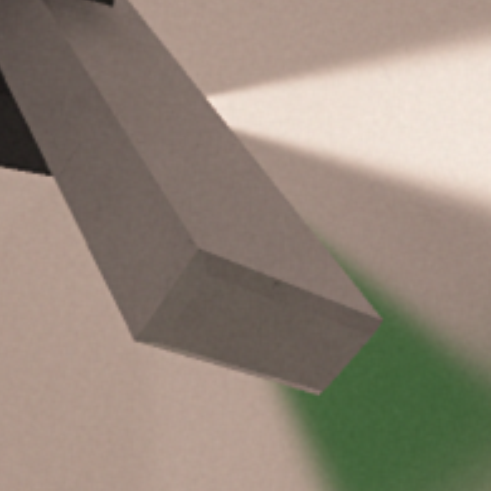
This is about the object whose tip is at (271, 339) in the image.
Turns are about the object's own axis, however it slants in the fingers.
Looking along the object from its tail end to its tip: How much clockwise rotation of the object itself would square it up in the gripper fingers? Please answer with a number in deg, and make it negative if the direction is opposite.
17.2

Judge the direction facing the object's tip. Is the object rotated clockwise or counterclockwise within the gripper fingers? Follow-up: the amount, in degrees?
17.2° clockwise

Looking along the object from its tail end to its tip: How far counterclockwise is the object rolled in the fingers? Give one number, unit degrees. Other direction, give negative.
17.2

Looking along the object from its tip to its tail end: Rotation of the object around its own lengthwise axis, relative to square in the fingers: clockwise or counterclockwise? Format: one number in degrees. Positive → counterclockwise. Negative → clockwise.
-17.2
